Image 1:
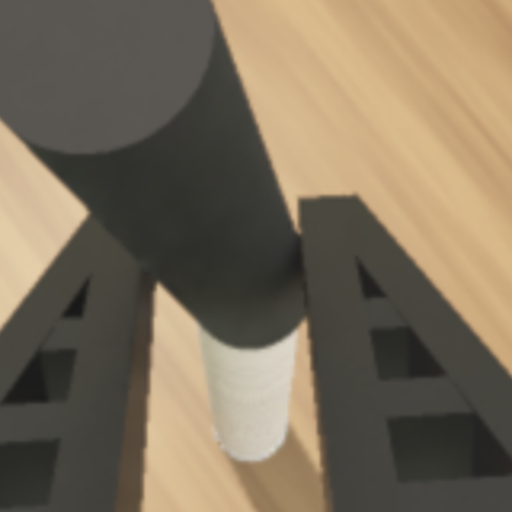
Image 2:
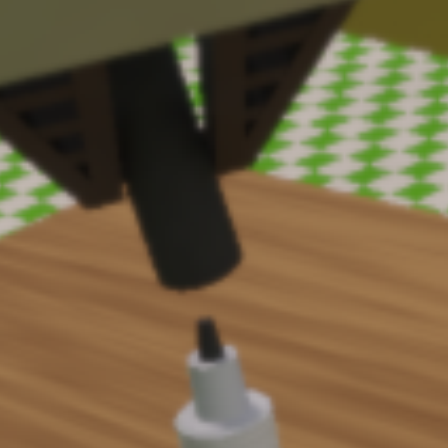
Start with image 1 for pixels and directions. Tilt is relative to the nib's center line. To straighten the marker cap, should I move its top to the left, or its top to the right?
Top to the right
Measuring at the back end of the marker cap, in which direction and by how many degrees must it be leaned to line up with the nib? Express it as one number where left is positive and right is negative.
-6.7°
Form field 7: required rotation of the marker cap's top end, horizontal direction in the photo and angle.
Right, 6.7°
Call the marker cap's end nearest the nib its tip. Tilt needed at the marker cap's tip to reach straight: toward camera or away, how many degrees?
Toward, 5.1°
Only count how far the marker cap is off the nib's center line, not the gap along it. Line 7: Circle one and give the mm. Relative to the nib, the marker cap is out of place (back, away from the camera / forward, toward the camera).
Forward, toward the camera, 10.2 mm
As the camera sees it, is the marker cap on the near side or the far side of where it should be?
the near side
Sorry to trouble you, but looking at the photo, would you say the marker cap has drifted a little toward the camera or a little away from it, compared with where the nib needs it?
toward
